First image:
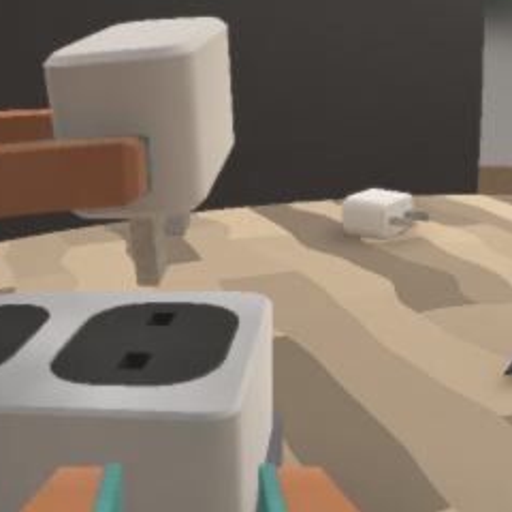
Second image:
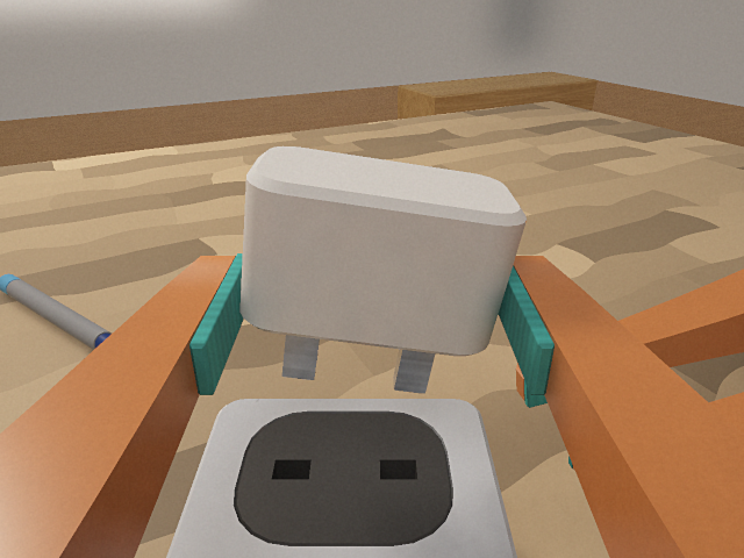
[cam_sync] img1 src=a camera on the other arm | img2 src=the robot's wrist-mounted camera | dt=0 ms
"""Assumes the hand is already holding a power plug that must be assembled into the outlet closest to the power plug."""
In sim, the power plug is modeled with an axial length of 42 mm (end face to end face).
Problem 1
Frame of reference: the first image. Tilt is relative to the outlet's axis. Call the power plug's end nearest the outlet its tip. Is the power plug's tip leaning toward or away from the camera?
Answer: It's leaning away from the camera.
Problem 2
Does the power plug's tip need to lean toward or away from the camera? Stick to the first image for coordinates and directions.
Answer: It needs to lean toward the camera.
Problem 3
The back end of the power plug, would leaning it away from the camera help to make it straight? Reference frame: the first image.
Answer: Yes
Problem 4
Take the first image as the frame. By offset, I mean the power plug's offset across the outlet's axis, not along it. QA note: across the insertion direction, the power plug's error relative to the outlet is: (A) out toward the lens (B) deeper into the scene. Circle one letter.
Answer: A
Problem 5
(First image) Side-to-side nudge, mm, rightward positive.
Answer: -4.9 mm
